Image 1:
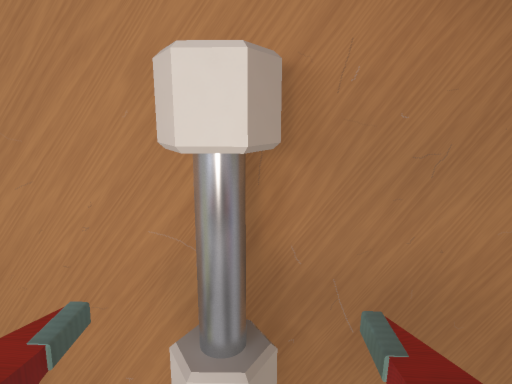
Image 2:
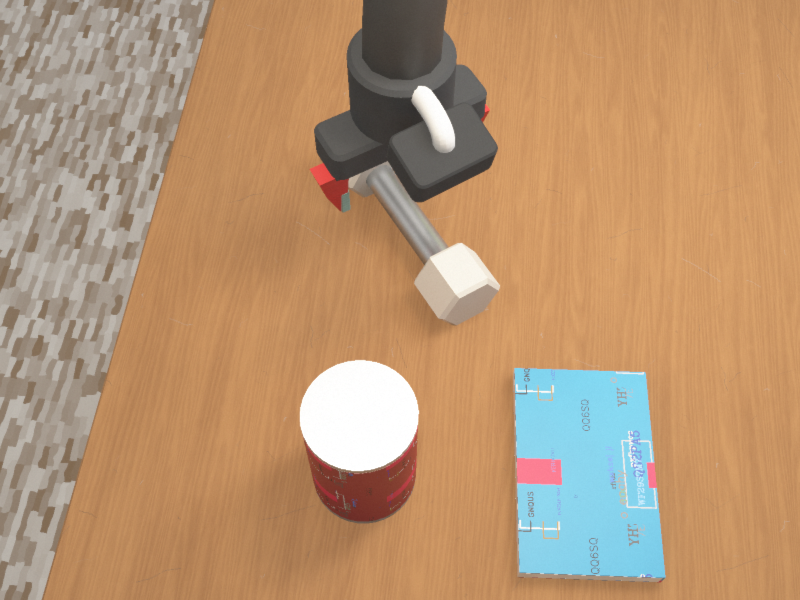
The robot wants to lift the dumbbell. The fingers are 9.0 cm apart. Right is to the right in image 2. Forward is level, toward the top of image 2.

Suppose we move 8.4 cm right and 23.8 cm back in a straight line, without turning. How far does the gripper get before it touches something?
About 14.5 cm
